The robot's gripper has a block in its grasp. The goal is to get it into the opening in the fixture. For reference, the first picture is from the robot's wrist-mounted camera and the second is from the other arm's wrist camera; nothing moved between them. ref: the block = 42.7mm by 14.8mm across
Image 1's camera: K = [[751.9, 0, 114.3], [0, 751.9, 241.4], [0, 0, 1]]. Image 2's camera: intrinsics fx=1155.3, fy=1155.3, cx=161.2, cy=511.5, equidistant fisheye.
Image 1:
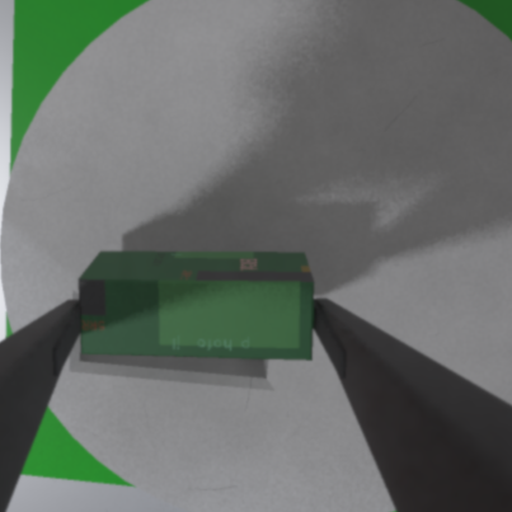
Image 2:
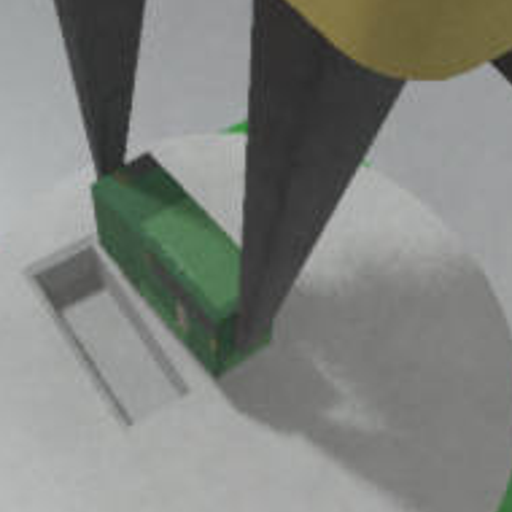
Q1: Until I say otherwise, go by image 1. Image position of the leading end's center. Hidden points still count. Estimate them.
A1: x=200, y=284
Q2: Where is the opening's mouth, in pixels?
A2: x=174, y=340
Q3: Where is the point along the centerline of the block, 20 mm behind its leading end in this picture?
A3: x=194, y=314
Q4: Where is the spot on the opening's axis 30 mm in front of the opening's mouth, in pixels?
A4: x=169, y=393
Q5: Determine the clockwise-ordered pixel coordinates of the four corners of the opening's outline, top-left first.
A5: x=81, y=299, x=274, y=315, x=267, y=381, x=78, y=364
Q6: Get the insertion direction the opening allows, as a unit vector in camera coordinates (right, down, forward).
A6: [0.10, -0.21, 0.97]
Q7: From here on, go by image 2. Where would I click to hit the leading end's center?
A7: x=183, y=293
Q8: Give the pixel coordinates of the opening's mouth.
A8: x=109, y=328
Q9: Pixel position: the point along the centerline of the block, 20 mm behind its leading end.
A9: x=180, y=241
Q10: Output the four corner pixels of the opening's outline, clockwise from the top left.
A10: x=31, y=271, x=92, y=241, x=192, y=388, x=128, y=422
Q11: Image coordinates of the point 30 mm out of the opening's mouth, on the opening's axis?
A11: x=105, y=259
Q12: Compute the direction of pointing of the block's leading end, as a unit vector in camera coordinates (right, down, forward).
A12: [0.04, 0.35, 0.93]
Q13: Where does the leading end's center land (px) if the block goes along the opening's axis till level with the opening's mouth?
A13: x=182, y=311
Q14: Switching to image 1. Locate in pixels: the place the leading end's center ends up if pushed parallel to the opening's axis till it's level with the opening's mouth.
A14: x=200, y=274
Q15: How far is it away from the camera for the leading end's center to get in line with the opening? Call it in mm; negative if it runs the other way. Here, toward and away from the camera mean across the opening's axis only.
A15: 15.8
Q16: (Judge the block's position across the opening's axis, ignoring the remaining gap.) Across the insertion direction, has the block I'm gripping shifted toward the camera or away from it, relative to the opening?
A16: It has shifted toward the camera.
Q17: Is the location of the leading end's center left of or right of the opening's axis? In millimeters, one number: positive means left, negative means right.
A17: -5.4
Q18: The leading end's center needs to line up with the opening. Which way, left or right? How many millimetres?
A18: Left, 5.4 mm
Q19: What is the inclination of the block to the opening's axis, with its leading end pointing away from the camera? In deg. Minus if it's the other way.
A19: -1
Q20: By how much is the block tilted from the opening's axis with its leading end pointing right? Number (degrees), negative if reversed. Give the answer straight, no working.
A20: 4
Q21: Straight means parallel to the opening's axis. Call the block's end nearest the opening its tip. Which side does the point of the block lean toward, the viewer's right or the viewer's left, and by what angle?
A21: The viewer's right, 4°
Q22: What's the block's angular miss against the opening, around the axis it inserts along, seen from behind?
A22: 5 degrees counterclockwise
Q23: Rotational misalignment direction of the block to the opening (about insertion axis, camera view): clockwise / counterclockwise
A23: counterclockwise
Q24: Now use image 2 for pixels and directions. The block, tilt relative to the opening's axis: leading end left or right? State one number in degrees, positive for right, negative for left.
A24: 3
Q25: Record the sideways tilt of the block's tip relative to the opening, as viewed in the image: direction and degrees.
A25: Right, 3°
